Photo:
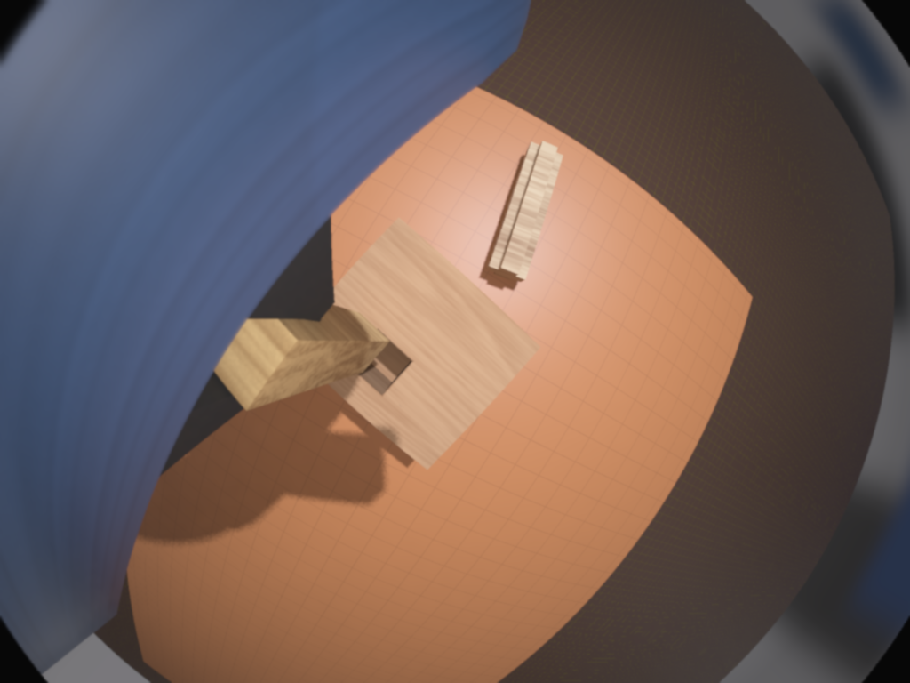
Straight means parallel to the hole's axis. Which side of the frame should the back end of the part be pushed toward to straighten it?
Right
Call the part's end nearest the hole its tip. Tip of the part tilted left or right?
Right
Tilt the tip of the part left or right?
Left
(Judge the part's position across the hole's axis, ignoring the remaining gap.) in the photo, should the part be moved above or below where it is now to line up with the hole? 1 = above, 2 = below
2
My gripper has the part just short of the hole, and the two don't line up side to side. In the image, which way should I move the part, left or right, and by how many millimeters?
Right, 9.5 mm
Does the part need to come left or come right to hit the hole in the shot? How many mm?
Right, 9.5 mm
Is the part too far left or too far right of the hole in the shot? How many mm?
Left, 9.5 mm
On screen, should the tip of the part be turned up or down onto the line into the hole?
up
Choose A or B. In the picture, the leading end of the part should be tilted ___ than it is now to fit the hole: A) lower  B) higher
B
